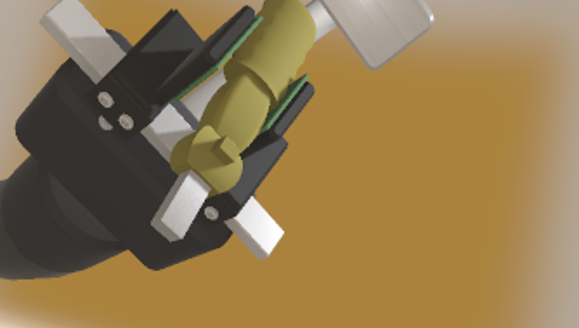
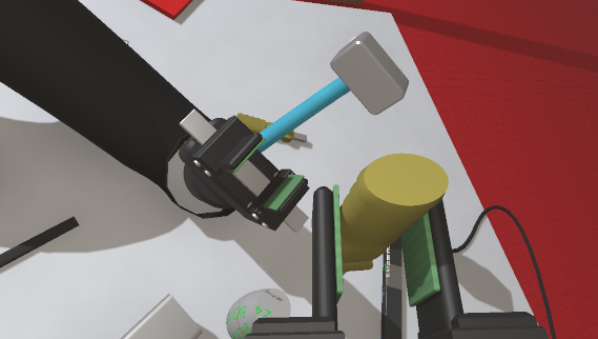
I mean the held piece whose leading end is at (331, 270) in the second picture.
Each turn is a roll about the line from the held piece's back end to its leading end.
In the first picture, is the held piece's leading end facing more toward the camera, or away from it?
toward
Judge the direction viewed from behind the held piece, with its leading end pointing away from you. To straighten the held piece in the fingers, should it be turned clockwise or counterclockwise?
clockwise
